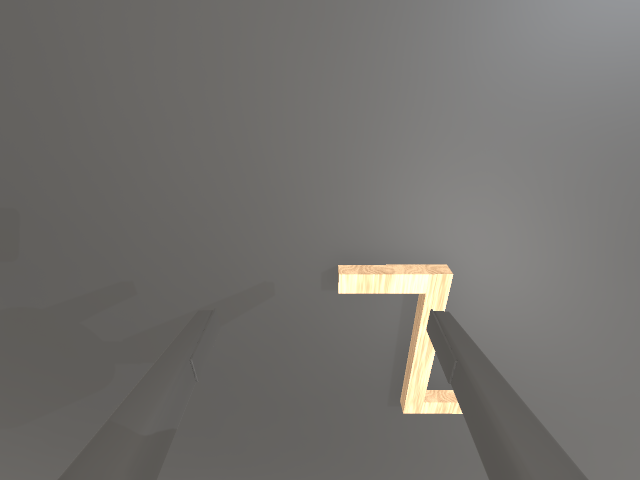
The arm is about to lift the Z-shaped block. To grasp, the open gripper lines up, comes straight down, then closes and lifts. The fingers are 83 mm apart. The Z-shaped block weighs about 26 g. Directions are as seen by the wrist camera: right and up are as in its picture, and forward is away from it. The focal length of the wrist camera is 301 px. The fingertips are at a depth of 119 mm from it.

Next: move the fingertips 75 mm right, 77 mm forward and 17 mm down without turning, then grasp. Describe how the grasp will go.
The fingers miss it, and close on air.

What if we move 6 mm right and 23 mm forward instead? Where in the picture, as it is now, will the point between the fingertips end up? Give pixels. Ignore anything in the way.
[335, 306]

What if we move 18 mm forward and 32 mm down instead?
[322, 379]
